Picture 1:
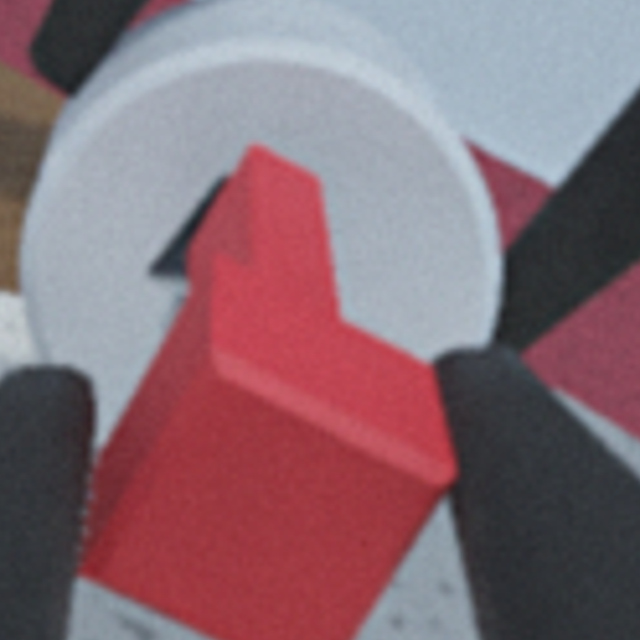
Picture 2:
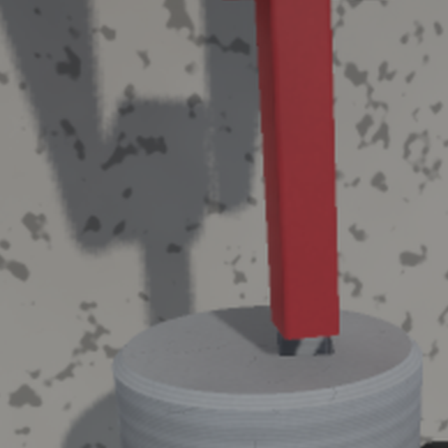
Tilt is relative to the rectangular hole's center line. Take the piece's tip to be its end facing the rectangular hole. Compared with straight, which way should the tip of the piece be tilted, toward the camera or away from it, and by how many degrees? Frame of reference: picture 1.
Away from the camera, 2.6°
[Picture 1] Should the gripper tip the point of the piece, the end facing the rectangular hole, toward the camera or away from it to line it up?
Away from it
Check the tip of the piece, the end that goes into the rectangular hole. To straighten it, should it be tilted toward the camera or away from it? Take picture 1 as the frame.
Away from it
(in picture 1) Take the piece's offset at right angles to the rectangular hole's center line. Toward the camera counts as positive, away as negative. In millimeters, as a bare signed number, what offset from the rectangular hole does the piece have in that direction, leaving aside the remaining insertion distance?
3.6
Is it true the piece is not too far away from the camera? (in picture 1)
Yes
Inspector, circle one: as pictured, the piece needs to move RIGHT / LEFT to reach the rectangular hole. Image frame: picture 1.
Left
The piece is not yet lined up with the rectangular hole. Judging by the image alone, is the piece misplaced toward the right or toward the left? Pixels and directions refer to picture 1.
Toward the right
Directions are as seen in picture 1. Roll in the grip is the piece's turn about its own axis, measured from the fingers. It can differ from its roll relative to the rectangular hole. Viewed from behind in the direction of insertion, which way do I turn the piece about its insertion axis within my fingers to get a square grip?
Anticlockwise
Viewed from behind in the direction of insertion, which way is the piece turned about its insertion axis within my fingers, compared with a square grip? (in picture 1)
Clockwise
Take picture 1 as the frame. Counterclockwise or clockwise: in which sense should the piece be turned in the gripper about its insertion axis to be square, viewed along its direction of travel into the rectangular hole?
Counterclockwise
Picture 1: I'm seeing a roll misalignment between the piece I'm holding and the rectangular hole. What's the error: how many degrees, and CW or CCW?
8.6° CCW
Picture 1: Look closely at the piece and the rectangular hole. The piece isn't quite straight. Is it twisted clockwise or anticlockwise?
anticlockwise
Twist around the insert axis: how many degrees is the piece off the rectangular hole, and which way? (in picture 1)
8.6°, counterclockwise
